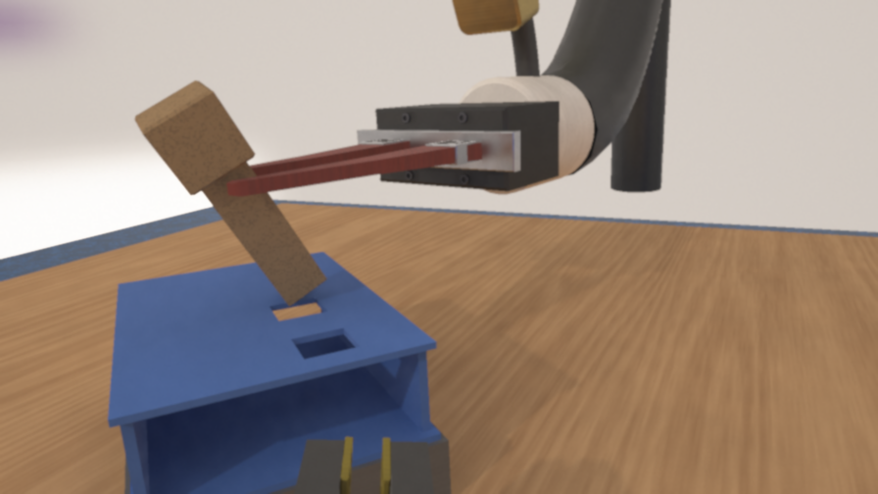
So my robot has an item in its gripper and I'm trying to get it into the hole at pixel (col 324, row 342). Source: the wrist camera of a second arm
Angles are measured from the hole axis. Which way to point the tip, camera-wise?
Toward the camera.
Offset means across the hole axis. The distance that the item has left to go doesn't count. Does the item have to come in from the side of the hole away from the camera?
Yes
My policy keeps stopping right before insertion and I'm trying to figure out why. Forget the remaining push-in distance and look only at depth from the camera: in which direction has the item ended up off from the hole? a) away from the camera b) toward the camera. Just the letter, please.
a
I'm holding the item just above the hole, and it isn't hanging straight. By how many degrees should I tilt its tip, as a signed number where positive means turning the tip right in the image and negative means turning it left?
-25°
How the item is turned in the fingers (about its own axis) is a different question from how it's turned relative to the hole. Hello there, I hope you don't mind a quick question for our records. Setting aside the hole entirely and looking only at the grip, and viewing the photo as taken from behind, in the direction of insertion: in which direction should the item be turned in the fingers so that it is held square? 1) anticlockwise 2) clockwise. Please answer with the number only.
1
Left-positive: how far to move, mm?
-5.8 mm
